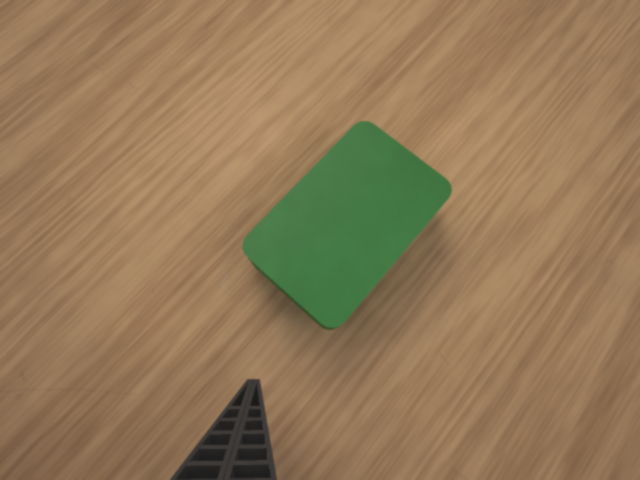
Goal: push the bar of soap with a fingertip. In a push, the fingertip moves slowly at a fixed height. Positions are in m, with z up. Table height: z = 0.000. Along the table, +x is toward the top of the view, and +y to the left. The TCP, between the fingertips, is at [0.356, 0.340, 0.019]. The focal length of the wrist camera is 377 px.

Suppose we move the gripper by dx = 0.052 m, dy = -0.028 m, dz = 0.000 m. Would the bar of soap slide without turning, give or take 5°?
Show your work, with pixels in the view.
The push goes from [254, 392] to [321, 270].
In the view, it goes mostly up.
The center of mass is at [347, 225]. Projected to the push's height, it's at [348, 221].
The push's line passes through the center of mass.
Pushing up, through the center of mass, slides it with almost no turn.
Answer: Yes.
